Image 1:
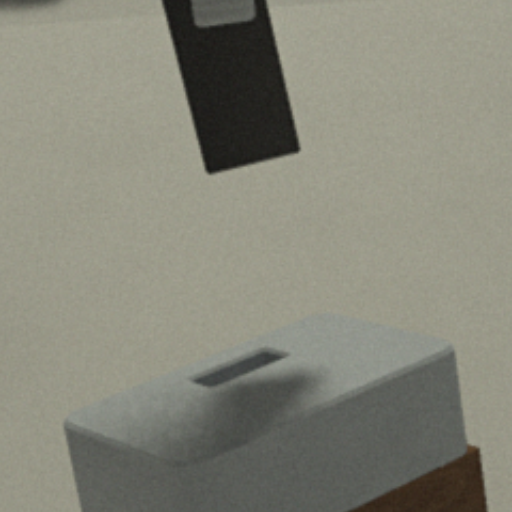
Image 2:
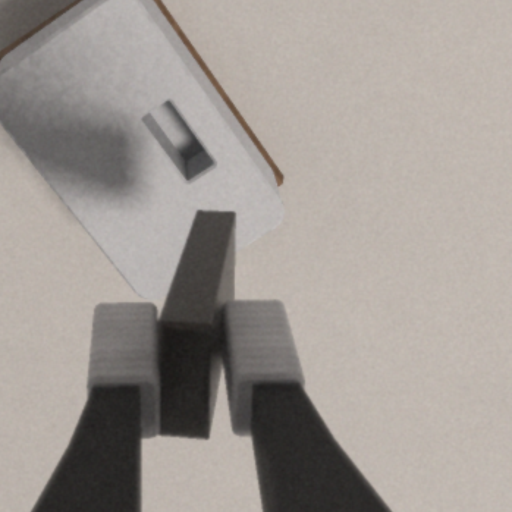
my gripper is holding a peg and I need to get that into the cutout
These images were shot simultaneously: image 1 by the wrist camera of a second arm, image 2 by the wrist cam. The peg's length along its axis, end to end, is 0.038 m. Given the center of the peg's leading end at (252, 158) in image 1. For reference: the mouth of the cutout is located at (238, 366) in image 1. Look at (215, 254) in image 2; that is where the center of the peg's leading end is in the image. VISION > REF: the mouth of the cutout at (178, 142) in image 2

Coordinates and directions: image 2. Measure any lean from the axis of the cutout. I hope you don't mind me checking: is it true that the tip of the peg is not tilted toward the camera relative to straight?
Yes
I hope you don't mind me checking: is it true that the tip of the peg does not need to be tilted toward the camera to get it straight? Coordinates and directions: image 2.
No
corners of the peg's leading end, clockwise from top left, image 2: (199, 211), (233, 212), (231, 297), (198, 295)
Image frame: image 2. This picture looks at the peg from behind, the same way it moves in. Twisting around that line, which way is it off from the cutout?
Clockwise.
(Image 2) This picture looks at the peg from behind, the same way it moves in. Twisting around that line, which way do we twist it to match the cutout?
Counterclockwise.
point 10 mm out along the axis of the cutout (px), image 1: (227, 304)
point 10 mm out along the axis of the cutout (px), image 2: (179, 162)
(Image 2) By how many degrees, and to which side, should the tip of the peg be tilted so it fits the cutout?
8.2° to the left
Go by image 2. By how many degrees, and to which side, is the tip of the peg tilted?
8.2° to the right
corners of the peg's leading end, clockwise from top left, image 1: (207, 163), (295, 141), (298, 153), (209, 175)
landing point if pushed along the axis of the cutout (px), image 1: (283, 347)
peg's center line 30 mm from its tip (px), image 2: (191, 350)
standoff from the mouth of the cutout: 30.1 mm
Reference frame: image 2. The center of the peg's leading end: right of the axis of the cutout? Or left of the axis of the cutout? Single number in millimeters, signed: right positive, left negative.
4.5
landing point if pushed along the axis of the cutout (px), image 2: (206, 179)
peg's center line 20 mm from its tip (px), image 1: (221, 32)
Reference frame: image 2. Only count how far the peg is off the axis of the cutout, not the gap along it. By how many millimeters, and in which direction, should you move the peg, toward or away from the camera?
7.7 mm toward the camera
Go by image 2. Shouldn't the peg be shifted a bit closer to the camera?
Yes
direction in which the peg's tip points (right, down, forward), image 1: [0.23, 0.87, 0.44]
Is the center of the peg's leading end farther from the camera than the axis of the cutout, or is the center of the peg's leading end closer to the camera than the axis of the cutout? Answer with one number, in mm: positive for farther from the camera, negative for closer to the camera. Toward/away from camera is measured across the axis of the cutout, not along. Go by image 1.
5.2
